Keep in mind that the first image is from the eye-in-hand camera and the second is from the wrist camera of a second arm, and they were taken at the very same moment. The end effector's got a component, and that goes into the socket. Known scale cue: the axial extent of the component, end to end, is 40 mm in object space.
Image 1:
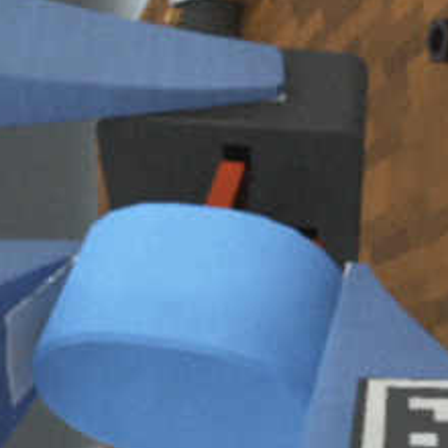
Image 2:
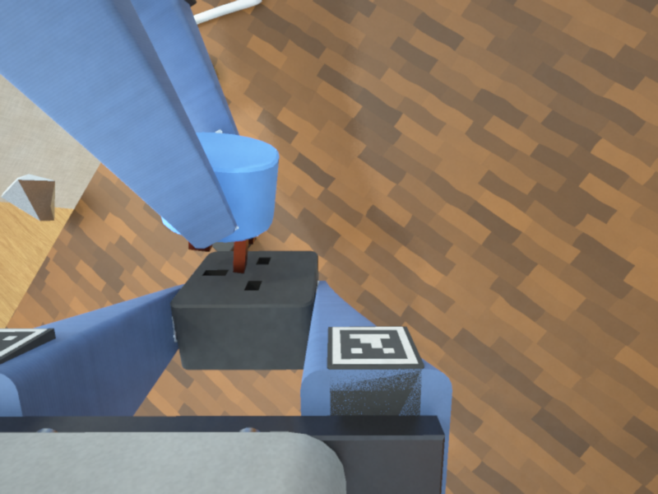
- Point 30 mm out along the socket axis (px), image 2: (225,197)
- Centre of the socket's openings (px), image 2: (234,272)
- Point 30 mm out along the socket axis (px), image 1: (212,315)
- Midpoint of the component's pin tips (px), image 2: (220,251)
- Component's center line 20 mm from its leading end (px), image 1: (211,297)

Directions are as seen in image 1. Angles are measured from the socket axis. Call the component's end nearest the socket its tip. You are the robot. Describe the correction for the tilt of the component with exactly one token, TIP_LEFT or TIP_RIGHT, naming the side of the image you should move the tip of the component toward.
TIP_LEFT

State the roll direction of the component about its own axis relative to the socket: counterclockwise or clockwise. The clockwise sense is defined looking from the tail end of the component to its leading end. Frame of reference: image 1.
Counterclockwise

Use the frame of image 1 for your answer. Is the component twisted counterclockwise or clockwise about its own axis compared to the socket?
Counterclockwise

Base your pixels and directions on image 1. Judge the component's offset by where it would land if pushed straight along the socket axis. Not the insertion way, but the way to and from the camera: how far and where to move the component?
5.4 mm farther from the camera
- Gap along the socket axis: 8.2 mm
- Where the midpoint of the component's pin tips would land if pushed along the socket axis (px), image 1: (248,175)
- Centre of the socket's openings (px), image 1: (239,196)
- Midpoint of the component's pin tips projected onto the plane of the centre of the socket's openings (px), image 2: (222,270)
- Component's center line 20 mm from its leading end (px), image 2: (221,203)

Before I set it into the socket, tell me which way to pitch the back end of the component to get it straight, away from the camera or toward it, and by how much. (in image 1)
Toward the camera by 11°

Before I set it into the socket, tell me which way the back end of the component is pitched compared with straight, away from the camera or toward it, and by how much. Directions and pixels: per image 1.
Away from the camera by 11°
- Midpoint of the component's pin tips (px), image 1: (241,204)

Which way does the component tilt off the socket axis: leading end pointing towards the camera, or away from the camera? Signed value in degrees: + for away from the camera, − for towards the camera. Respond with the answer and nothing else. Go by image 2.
9

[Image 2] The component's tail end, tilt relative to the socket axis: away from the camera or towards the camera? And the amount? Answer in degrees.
9° towards

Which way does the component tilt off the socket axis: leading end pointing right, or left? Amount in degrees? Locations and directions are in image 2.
7° left

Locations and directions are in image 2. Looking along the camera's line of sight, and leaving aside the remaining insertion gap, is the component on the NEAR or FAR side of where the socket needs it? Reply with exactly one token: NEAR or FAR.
FAR

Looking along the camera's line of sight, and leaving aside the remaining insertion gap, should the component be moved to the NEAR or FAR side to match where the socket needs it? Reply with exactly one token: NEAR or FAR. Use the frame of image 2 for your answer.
NEAR
